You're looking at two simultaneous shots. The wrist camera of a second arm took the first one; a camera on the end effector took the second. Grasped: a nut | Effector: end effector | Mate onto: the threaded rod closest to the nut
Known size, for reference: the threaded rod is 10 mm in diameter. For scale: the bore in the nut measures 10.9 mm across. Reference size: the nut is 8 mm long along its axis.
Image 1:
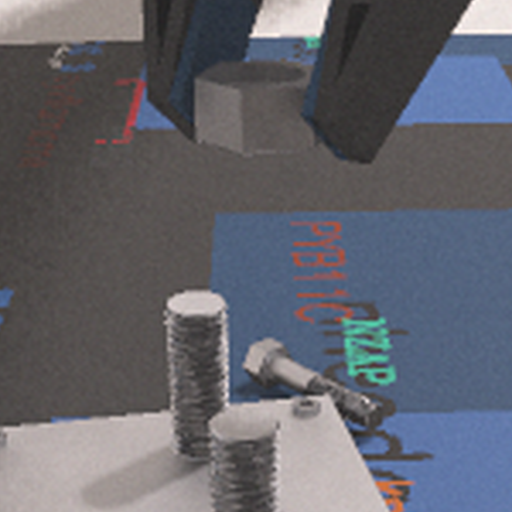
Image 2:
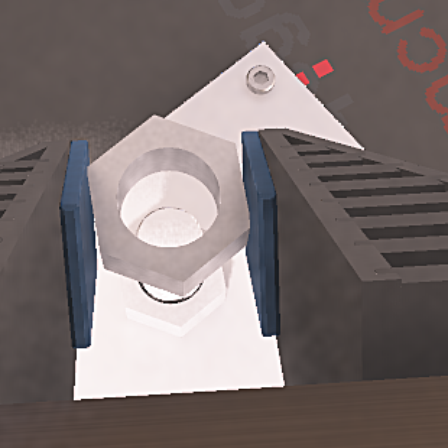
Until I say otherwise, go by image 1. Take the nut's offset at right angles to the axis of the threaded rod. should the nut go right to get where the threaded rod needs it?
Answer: no
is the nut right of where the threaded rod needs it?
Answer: yes
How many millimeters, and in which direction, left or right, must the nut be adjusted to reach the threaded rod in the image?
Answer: 3.6 mm, left
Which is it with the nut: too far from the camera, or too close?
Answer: Too far from the camera, 7.6 mm.
